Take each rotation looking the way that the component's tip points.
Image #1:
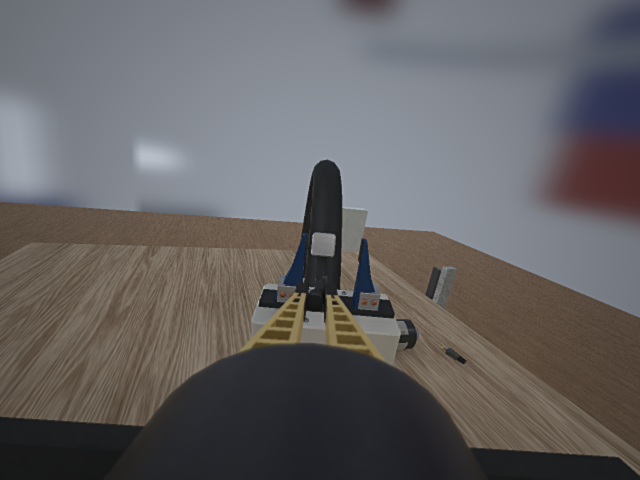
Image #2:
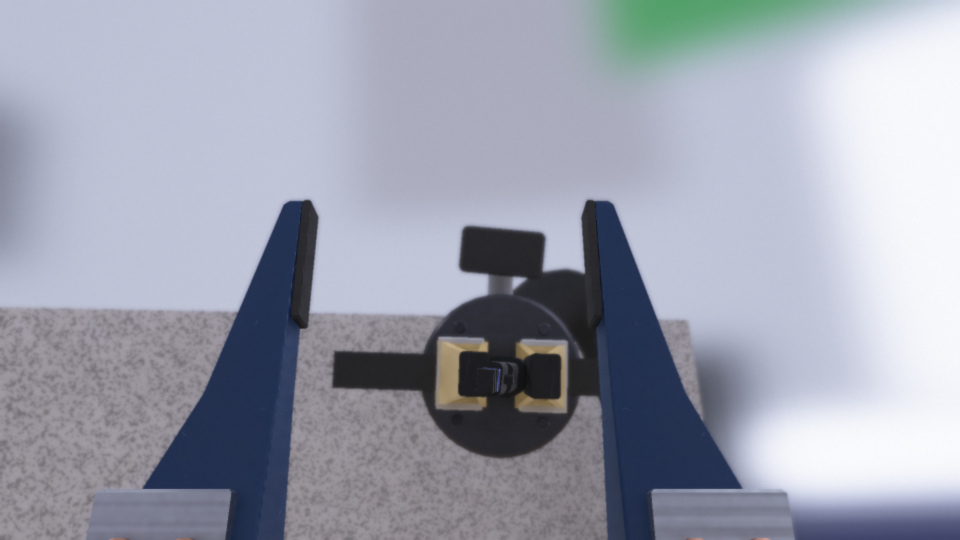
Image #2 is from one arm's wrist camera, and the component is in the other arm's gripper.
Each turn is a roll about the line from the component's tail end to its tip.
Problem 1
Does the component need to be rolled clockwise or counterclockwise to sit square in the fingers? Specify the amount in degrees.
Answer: Clockwise, 4°
